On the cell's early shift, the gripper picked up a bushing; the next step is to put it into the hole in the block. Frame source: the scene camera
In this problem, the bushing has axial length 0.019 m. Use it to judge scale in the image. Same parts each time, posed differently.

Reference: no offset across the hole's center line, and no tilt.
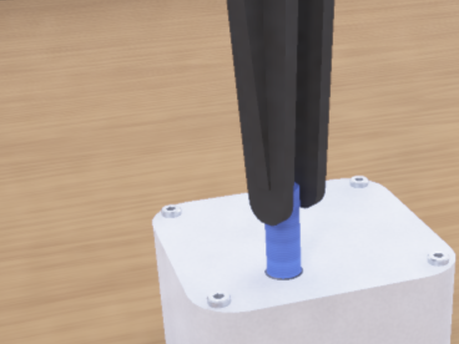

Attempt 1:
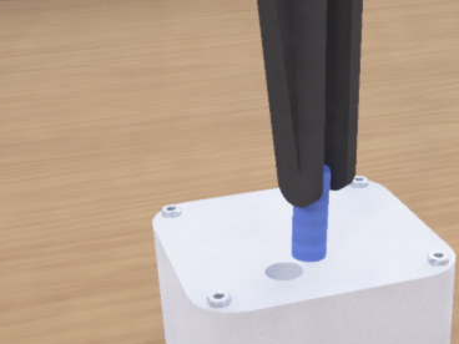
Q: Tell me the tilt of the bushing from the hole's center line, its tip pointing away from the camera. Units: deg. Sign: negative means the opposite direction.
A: -2
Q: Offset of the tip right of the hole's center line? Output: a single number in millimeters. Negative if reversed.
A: 5
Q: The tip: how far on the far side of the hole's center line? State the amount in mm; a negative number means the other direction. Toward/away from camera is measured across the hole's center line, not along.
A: -1
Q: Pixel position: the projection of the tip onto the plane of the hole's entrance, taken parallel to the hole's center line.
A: (309, 273)

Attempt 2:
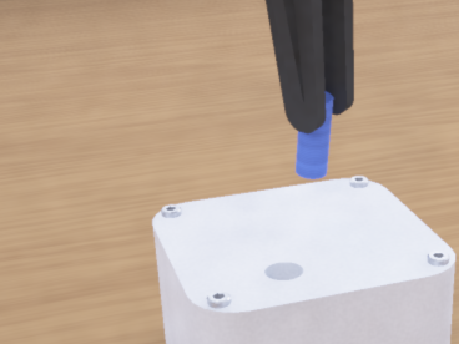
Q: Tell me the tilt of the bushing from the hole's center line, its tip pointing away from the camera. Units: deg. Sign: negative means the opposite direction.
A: 7
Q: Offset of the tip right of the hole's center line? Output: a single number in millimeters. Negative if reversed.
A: 7
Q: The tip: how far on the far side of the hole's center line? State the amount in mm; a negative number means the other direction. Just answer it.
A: 30
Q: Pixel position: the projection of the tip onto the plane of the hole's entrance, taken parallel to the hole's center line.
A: (311, 212)

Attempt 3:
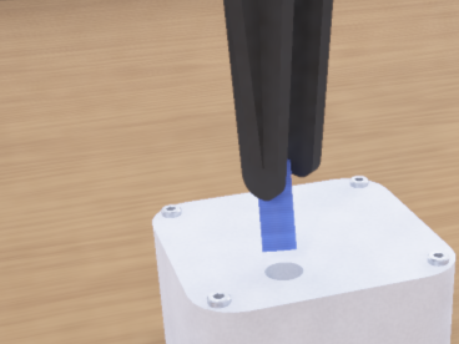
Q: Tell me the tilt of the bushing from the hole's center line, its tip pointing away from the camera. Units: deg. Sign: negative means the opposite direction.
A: -25
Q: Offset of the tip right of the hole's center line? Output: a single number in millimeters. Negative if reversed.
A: -1
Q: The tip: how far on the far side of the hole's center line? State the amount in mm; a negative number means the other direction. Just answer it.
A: 1
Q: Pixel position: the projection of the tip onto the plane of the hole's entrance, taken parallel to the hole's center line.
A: (280, 269)

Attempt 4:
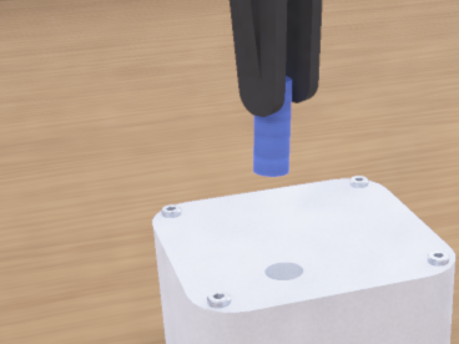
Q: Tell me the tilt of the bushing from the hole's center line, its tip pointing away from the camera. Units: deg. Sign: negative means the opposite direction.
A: -4
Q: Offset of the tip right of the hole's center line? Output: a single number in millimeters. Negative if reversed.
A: -2
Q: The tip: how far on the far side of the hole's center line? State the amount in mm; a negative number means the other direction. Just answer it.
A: 4
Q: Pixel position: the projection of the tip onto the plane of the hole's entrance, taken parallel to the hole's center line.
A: (274, 261)

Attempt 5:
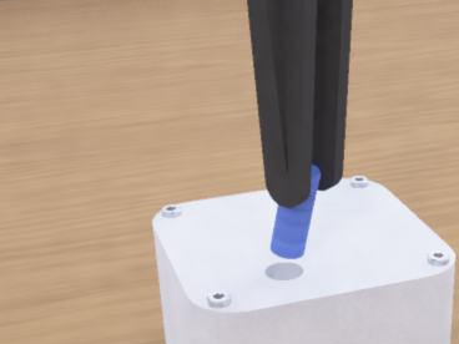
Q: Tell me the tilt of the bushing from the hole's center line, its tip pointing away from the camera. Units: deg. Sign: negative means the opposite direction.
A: 3
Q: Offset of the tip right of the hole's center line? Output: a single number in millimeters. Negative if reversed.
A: 1
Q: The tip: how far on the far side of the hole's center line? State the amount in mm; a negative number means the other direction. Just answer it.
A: 1
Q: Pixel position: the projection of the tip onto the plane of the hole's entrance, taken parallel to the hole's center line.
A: (287, 268)
